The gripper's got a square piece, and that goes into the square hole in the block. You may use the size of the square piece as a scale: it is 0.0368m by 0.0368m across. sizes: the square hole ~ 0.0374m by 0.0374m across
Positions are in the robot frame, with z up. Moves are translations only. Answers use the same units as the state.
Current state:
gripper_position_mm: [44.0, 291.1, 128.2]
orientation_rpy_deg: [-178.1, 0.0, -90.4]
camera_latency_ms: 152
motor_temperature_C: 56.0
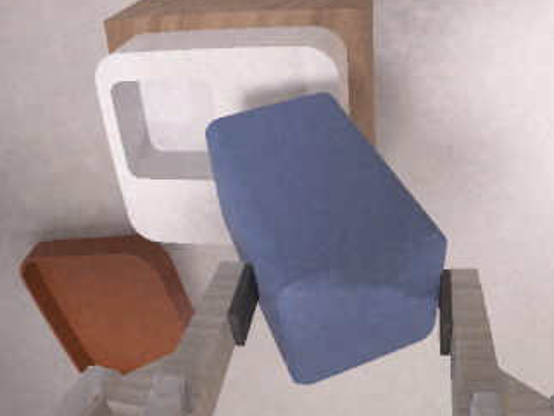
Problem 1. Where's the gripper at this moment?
[44.0, 291.1, 128.2]

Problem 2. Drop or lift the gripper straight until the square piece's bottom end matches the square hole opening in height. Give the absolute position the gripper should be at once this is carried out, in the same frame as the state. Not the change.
[44.0, 291.1, 105.6]
